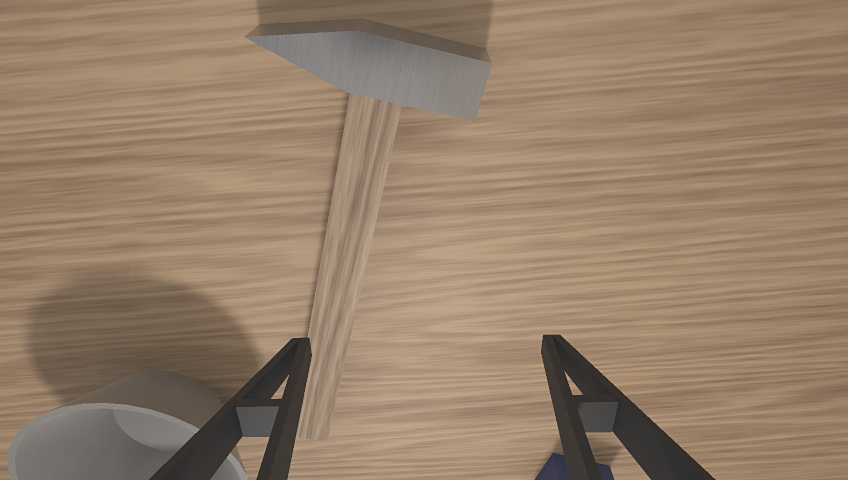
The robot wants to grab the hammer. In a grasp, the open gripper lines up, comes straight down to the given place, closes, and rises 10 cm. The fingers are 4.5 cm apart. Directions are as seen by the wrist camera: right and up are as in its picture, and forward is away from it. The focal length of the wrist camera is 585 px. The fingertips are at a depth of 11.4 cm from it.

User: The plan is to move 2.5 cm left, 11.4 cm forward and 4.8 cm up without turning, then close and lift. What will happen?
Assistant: The fingers miss it, and close on air.

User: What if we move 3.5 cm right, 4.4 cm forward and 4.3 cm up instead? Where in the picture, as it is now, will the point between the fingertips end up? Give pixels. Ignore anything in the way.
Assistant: (556, 156)

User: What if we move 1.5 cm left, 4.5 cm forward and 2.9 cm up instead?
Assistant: (371, 208)

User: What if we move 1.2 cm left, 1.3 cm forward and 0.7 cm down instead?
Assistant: (369, 368)

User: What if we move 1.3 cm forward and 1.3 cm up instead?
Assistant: (426, 276)
